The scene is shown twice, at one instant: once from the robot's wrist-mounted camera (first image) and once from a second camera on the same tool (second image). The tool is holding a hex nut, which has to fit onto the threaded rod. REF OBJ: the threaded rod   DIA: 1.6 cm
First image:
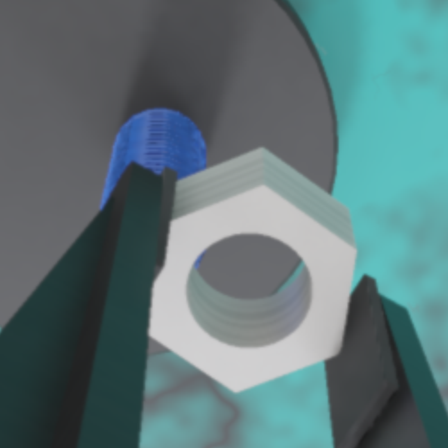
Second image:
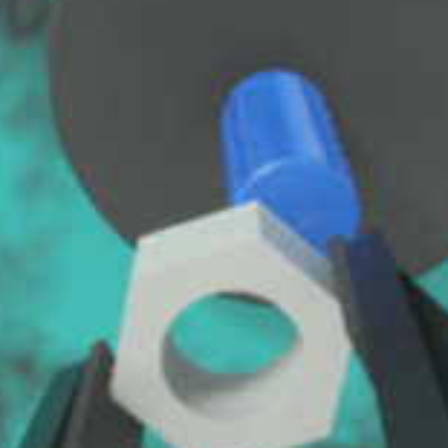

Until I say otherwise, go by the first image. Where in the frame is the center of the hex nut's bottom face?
(249, 246)

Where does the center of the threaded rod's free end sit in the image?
(151, 237)

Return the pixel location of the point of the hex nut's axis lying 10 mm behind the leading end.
(249, 278)

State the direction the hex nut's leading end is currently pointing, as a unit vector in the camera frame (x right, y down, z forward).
[0.01, -0.30, 0.95]

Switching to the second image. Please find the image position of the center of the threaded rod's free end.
(296, 219)

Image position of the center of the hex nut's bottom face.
(232, 313)

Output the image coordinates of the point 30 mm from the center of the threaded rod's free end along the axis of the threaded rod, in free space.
(321, 328)

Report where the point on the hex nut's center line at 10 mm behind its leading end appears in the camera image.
(232, 345)

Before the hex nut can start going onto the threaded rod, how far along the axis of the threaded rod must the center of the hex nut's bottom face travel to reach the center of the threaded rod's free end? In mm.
3.0 mm

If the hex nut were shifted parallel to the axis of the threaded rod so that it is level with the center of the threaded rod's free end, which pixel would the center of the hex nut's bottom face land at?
(231, 302)

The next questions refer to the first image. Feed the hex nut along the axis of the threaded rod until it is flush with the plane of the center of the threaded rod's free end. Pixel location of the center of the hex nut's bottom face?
(248, 238)

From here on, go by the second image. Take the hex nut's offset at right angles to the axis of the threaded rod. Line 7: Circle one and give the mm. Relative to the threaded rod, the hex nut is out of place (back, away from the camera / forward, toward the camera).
Back, away from the camera, 9.9 mm

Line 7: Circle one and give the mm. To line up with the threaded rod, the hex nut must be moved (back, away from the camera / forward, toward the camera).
Forward, toward the camera, 9.9 mm

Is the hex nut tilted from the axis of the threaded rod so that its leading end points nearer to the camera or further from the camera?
further

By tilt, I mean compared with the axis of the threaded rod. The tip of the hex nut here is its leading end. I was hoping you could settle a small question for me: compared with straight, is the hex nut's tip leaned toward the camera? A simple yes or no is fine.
No

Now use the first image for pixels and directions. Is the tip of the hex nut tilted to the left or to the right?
The tip is tilted to the right.

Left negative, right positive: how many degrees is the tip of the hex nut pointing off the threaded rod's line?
1.9°
